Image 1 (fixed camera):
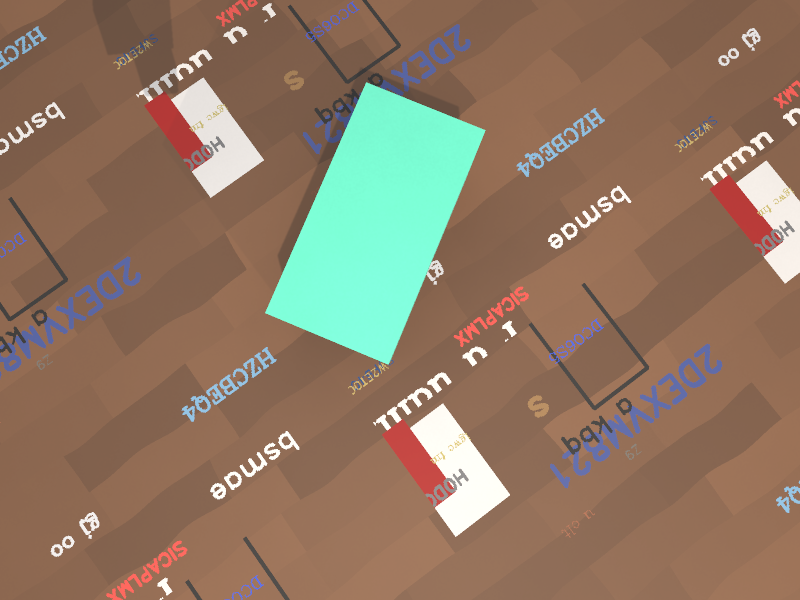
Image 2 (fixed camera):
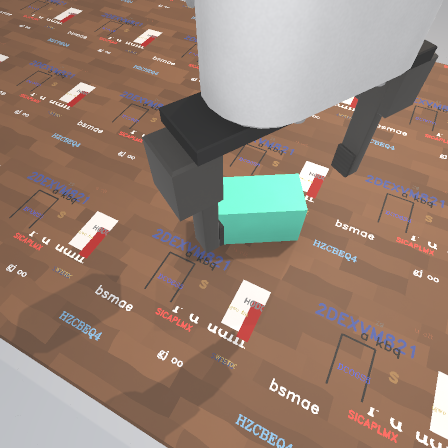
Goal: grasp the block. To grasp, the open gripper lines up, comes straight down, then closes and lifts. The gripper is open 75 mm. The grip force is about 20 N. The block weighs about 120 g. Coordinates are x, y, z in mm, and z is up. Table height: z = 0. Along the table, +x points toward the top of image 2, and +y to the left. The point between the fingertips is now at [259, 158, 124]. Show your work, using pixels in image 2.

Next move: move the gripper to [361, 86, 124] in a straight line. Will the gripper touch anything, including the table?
Path of the gripper's tip: [281, 201] to [375, 80]
Height above the table: 124 mm to 124 mm
Nothing is in the way.
Answer: No.
